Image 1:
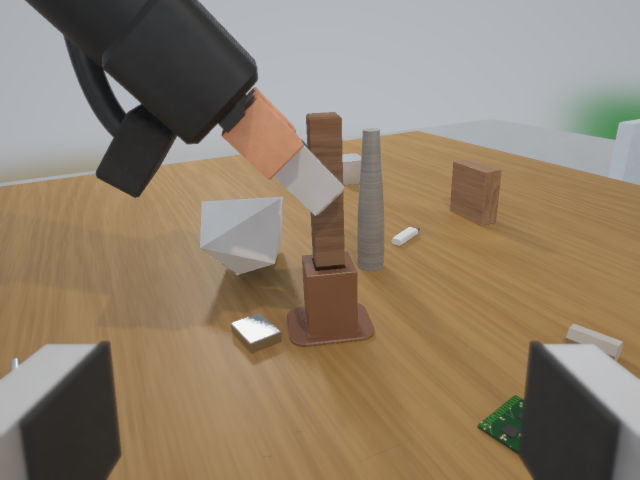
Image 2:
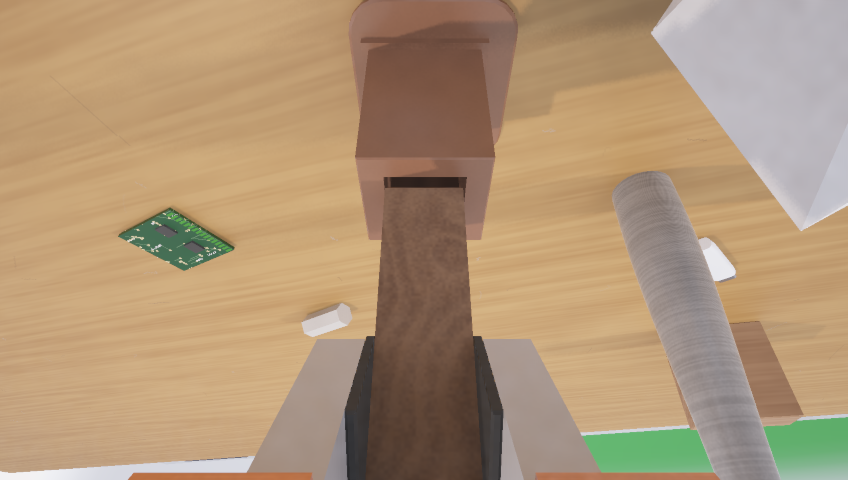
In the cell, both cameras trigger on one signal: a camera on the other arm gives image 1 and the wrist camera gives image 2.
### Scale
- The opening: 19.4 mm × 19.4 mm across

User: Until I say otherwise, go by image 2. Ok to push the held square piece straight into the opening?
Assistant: Yes. It's lined up and straight, so guide it straight in.
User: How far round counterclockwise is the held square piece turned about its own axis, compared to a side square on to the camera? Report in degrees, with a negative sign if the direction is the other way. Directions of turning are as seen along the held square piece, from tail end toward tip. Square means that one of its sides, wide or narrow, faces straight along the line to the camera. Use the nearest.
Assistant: 0
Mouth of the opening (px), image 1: (328, 263)
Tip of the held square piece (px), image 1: (328, 260)
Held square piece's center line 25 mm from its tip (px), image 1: (327, 224)
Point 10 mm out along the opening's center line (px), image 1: (327, 248)
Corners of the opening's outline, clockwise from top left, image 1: (311, 258), (340, 255), (346, 268), (315, 271)
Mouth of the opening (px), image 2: (425, 204)
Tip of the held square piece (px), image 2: (424, 209)
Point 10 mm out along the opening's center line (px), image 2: (425, 236)
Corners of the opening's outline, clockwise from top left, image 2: (383, 177), (466, 177), (461, 227), (388, 227)
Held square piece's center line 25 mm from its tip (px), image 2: (424, 298)
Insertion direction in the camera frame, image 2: [0.00, -0.81, 0.59]
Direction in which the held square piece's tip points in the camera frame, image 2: [0.00, -0.81, 0.59]
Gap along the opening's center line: 2 mm
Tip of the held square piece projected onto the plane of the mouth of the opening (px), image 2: (424, 204)
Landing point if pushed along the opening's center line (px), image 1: (328, 263)
